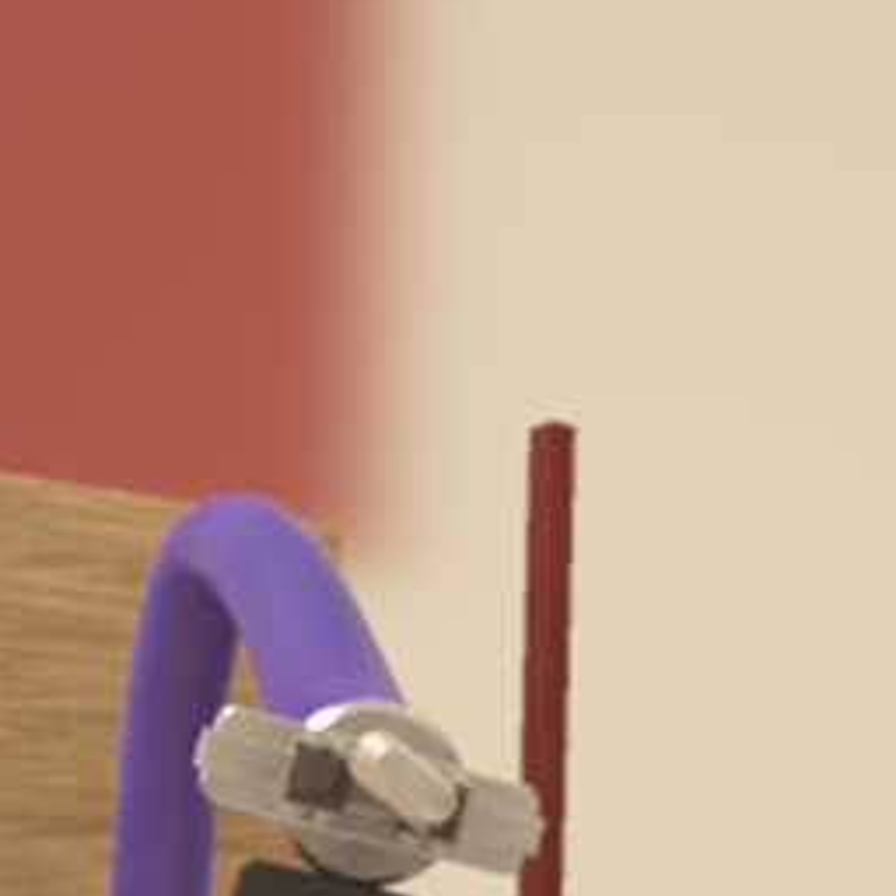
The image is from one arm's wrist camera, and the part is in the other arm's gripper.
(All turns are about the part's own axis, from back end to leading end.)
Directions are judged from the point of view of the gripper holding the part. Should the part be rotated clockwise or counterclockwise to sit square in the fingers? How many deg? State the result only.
24 degrees clockwise
